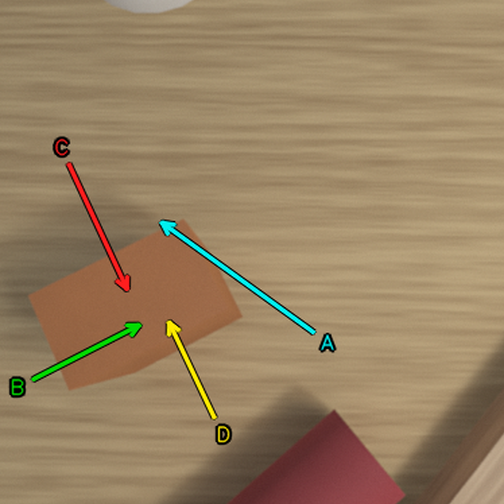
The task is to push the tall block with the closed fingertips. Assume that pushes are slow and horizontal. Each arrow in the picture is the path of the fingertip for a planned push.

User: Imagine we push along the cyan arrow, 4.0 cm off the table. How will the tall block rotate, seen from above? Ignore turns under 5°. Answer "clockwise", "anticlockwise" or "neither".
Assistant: anticlockwise
